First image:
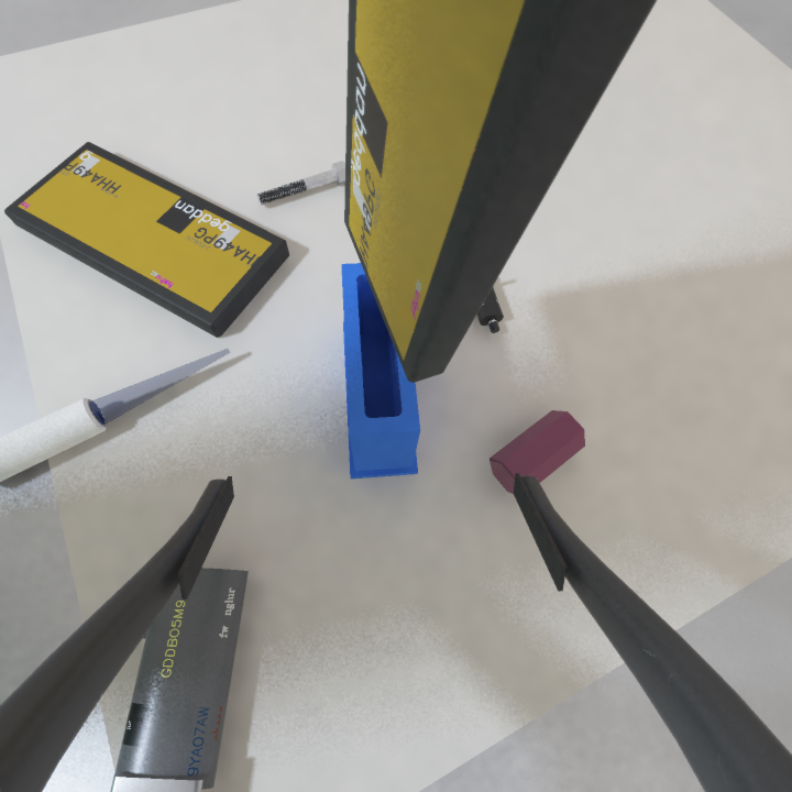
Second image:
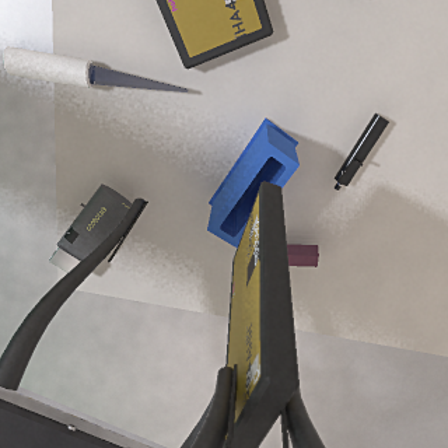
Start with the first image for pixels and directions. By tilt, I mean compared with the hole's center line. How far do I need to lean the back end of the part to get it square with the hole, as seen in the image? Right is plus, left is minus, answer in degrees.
-5°
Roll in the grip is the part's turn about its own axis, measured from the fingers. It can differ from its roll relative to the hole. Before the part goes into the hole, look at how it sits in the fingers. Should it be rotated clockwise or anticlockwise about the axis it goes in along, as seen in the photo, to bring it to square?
It should be rotated anticlockwise.
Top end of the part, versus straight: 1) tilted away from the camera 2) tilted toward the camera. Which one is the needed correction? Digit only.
1
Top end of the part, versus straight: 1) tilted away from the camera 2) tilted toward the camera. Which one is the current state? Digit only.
2
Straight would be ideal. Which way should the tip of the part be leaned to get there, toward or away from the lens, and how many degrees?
Toward the lens, 6°
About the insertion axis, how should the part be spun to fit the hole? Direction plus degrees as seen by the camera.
CW 16°
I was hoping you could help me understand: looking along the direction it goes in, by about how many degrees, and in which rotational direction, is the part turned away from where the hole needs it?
16° counterclockwise
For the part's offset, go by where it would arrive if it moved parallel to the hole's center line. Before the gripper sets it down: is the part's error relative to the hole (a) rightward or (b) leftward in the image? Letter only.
a
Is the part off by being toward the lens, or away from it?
Toward the lens, 1.0 mm.
